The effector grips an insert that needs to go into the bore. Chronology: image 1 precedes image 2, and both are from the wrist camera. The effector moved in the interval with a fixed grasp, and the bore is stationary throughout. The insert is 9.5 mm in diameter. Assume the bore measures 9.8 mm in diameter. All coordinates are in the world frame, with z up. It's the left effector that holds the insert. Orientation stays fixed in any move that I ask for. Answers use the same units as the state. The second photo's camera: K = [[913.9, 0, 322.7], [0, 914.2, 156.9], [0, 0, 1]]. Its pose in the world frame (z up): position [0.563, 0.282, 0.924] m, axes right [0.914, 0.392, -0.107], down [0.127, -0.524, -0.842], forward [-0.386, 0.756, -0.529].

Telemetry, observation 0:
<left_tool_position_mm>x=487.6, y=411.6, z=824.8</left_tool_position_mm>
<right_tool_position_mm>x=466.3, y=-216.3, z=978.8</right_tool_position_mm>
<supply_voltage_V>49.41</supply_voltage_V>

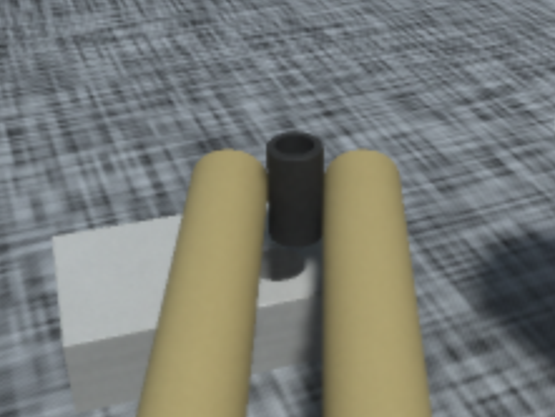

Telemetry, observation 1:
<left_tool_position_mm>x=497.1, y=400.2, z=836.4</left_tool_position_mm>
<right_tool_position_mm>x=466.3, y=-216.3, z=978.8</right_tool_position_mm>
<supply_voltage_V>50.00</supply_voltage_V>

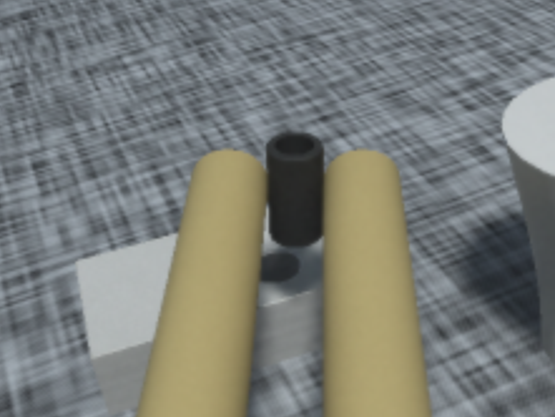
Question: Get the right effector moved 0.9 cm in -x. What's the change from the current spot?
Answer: x=-9.0, y=0.0, z=0.0
